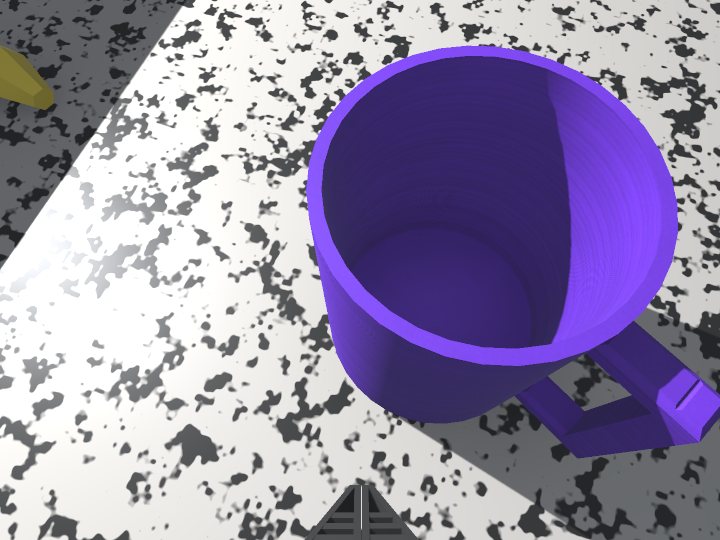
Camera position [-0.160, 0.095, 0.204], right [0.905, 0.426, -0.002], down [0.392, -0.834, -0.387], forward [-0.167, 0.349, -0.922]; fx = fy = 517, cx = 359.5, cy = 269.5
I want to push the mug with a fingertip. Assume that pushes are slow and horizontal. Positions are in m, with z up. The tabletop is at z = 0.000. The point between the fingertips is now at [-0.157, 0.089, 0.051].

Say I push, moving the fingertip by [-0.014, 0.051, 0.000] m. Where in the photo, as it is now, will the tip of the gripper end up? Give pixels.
[390, 323]

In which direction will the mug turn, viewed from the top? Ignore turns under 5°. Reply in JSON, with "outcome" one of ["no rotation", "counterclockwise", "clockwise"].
{"outcome": "clockwise"}

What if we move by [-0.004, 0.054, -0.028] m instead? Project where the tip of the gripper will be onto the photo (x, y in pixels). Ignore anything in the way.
[415, 351]
